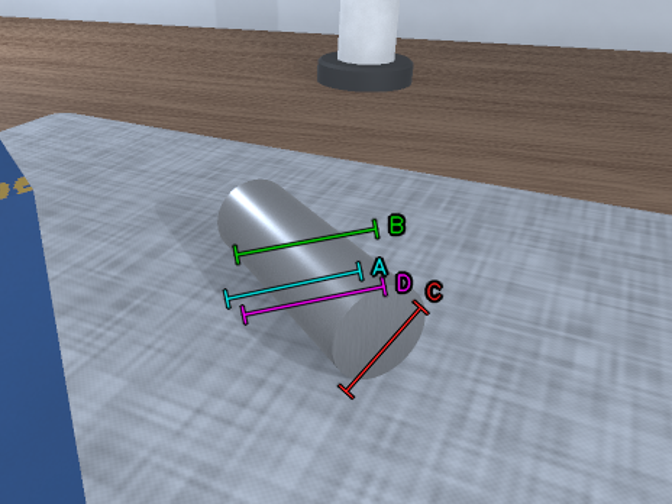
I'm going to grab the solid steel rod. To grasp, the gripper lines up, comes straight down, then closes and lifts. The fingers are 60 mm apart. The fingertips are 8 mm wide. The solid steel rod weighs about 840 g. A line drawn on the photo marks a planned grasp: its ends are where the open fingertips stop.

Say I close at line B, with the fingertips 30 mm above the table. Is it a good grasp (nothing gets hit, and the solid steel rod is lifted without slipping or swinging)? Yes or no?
No
